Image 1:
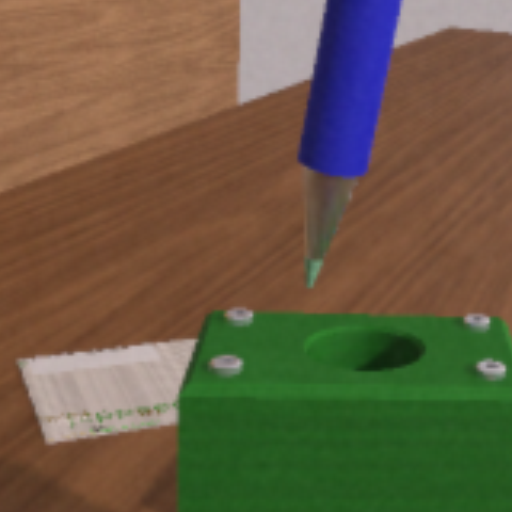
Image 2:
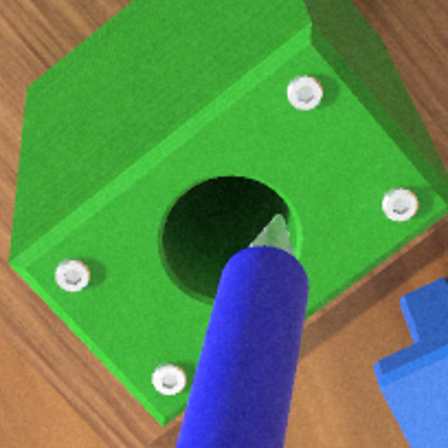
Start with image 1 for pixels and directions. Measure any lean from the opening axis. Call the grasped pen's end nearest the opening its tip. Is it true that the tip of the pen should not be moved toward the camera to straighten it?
No
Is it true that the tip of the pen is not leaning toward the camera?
Yes
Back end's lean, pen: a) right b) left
a
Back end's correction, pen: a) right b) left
b
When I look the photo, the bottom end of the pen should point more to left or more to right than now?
right
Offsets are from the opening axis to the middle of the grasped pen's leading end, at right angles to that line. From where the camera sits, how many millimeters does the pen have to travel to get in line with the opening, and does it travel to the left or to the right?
8.1 mm, to the right
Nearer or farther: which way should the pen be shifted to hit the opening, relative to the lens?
Farther
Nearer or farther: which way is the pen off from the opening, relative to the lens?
Nearer
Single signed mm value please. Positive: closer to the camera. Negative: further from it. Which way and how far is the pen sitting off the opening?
2.2
